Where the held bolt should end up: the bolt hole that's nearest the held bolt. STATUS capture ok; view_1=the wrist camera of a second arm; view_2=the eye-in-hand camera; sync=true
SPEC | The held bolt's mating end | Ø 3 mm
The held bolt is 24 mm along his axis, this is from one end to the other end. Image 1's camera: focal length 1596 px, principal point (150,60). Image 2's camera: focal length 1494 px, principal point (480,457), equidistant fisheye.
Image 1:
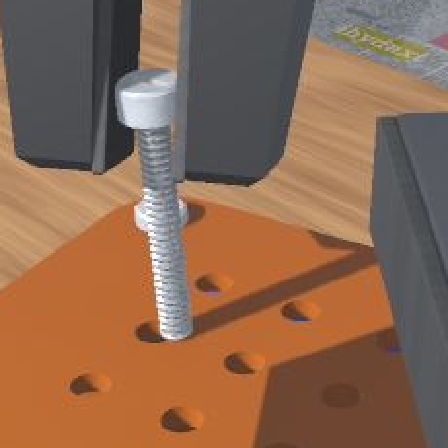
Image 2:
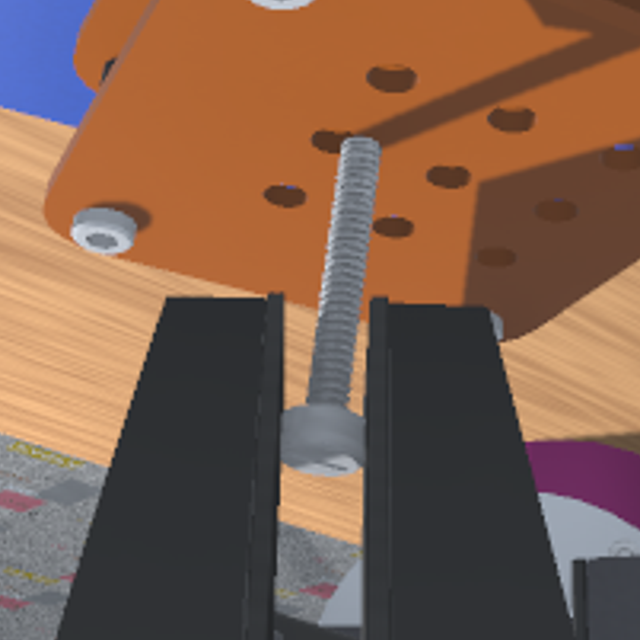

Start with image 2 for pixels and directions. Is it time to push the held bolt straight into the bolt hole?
Not yet. Tilt the held bolt's back end 2° right, pivoting on its tip. Shift the held bolt 2.0 mm left. Then slide it straight in.
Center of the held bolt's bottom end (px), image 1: (176,331)
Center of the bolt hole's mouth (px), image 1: (155,331)
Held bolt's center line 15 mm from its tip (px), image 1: (159,179)
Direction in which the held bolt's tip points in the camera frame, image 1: [0.10, 0.92, 0.39]
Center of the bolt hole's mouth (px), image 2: (335,141)
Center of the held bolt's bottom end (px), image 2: (361,146)
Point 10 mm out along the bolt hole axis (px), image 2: (322,264)
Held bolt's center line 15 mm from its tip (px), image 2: (336,335)
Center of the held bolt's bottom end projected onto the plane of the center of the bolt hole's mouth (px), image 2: (362,143)
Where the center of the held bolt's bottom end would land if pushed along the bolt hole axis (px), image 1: (176,333)
